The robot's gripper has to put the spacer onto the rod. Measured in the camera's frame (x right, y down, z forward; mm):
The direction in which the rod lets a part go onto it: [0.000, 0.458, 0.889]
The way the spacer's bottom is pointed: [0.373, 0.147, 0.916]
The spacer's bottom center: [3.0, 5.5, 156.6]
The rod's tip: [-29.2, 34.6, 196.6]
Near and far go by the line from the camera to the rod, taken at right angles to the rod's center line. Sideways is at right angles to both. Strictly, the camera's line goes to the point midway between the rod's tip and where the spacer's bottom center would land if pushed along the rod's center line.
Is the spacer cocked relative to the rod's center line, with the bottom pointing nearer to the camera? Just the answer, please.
No
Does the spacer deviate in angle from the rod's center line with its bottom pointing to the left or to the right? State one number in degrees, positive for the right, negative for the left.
25
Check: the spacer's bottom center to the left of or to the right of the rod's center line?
Right
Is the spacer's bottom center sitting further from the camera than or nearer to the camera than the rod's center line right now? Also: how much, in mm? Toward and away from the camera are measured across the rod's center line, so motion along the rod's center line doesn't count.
1 mm further
